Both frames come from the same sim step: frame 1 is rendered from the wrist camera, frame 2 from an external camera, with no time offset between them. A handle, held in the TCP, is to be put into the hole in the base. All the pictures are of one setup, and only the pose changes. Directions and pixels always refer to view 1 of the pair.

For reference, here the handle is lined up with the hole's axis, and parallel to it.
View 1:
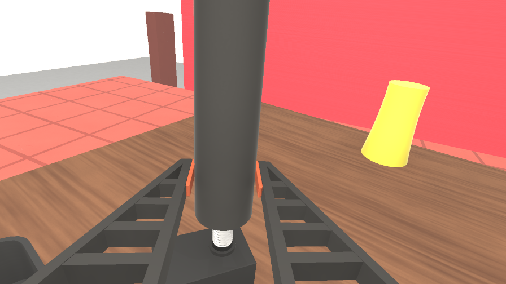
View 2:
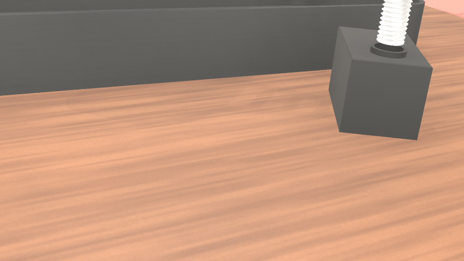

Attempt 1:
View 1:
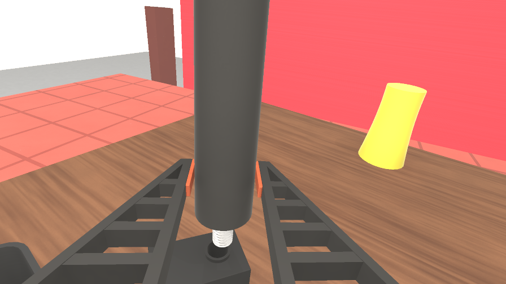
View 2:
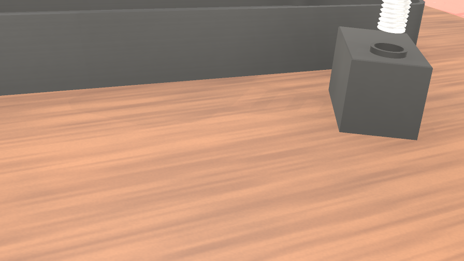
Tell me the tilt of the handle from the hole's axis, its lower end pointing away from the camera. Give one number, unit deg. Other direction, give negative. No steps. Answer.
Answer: -1

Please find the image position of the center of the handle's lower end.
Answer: (222, 239)
